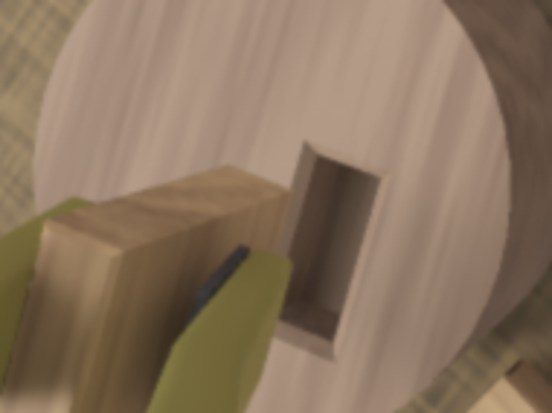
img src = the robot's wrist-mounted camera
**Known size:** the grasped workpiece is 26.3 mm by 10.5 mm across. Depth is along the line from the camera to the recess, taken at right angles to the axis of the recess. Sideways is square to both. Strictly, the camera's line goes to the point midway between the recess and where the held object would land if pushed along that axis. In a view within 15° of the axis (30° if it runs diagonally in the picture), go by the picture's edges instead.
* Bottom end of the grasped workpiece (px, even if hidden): (238, 267)
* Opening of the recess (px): (319, 250)
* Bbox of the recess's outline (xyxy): [263, 155, 376, 346]
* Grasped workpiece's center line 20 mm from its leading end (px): (150, 306)
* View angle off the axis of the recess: 28 deg
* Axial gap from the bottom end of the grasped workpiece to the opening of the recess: 29 mm
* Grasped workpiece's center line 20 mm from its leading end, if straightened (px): (158, 307)
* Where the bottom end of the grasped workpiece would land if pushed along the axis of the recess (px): (330, 222)
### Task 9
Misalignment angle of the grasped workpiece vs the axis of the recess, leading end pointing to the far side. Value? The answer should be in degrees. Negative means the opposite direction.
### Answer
-3
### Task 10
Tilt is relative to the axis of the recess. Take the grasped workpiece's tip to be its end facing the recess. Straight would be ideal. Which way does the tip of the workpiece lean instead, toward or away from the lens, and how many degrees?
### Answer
Toward the lens, 3°
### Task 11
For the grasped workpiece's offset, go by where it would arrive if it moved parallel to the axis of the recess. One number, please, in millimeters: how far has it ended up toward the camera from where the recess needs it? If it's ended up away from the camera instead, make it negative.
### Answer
+4 mm
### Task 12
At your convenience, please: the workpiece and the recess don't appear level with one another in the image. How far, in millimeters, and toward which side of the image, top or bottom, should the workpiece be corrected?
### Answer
Toward the bottom, 3 mm
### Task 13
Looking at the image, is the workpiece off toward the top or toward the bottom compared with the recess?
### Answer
It's off toward the top of the image.
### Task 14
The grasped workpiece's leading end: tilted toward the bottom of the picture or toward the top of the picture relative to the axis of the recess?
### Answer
Down
